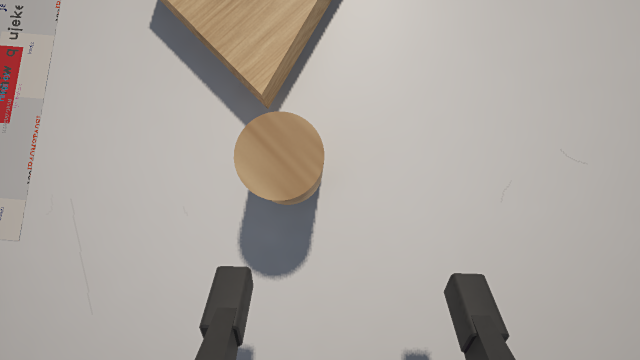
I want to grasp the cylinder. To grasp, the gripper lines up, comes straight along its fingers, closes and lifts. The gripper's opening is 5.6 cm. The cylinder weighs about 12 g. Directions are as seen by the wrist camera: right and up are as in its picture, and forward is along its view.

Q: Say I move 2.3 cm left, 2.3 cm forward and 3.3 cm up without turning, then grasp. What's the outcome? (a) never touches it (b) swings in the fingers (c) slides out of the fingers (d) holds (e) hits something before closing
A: d

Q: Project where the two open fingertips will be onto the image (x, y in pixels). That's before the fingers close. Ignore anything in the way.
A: (200, 164) and (358, 169)

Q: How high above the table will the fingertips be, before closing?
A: 1.8 cm

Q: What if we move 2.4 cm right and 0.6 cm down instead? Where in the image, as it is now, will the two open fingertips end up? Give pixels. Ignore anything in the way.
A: (336, 296) and (530, 302)

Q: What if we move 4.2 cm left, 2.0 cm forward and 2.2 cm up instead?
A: (142, 197) and (304, 203)

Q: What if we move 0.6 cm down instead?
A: (252, 297) and (446, 303)

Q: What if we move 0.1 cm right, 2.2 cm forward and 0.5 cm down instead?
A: (266, 274) and (426, 279)
